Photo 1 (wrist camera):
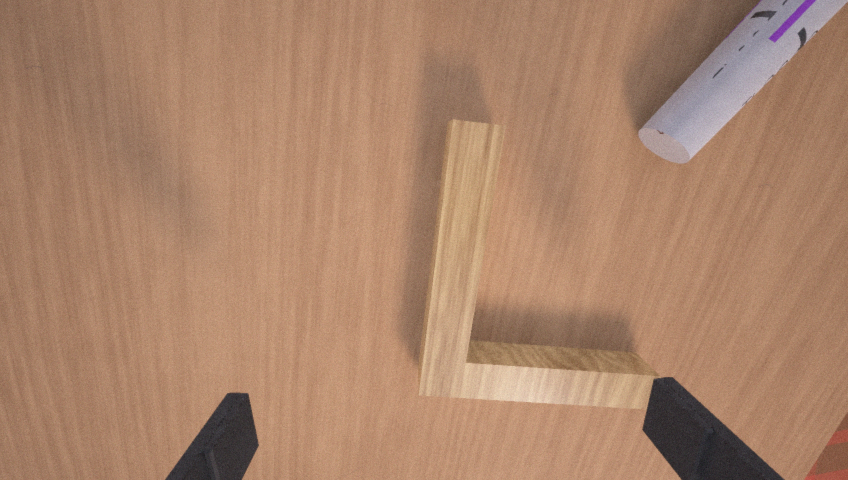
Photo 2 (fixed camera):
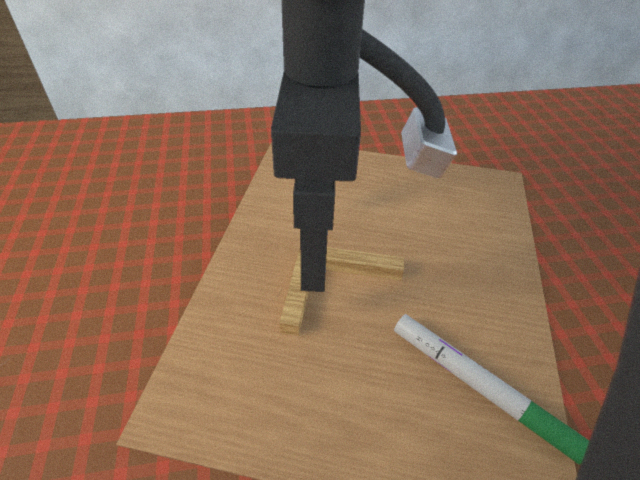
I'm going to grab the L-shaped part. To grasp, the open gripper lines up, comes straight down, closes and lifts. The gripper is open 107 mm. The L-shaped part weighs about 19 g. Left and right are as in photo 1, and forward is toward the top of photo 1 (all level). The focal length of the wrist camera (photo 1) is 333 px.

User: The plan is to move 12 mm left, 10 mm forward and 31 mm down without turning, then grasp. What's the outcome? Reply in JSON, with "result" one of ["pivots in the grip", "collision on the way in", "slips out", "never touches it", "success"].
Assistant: {"result": "success"}
